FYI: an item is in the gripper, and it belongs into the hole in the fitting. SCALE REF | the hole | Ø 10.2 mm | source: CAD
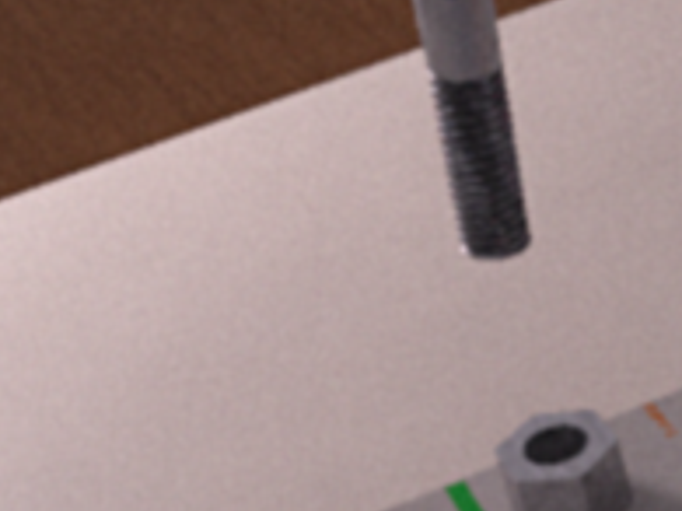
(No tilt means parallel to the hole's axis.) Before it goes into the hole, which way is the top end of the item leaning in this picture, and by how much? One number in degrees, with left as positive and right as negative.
-6°
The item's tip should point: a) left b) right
b
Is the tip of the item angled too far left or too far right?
Too far left
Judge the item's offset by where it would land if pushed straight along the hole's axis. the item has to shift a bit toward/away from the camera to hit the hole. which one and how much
toward, 2 mm
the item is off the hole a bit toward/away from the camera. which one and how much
away, 2 mm
